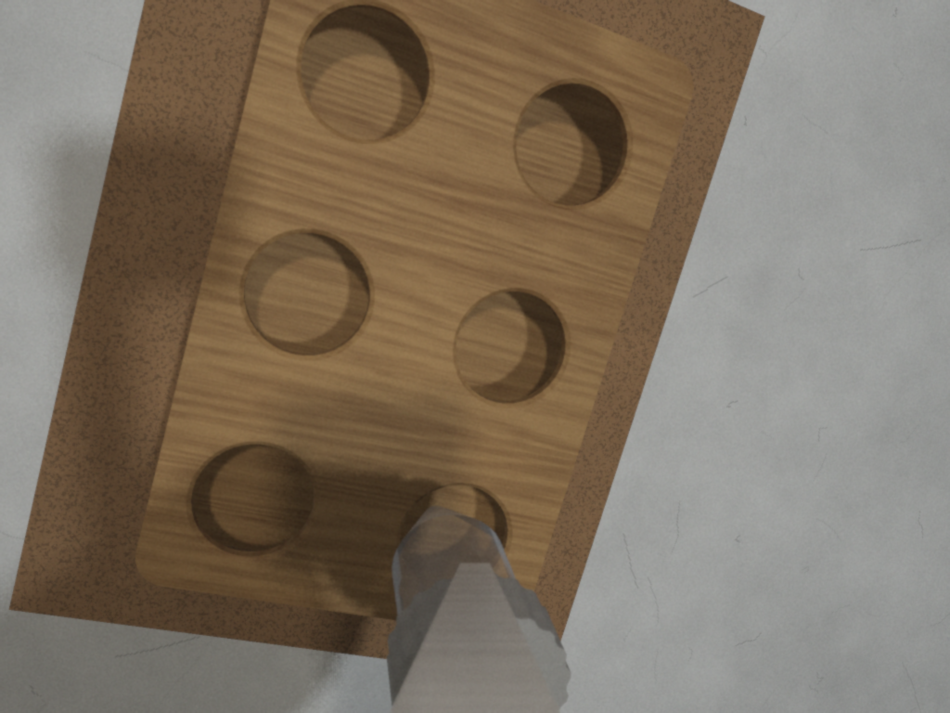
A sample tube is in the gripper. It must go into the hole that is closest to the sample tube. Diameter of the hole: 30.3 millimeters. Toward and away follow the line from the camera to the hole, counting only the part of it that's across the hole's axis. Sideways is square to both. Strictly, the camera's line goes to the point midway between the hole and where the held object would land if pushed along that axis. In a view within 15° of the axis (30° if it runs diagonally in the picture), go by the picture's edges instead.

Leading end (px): (435, 517)
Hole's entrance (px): (455, 539)
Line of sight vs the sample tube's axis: 29.2°
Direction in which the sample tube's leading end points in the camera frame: [-0.18, -0.28, 0.94]
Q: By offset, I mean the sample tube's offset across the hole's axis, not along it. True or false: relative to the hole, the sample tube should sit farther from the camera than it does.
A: True
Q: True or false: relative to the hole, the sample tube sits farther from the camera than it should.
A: False
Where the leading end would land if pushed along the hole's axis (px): (430, 506)
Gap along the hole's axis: 6.9 mm
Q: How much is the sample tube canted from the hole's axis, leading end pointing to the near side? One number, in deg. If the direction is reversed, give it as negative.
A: 2.9
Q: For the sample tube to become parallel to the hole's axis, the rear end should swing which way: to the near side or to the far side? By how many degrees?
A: 2.9° to the near side
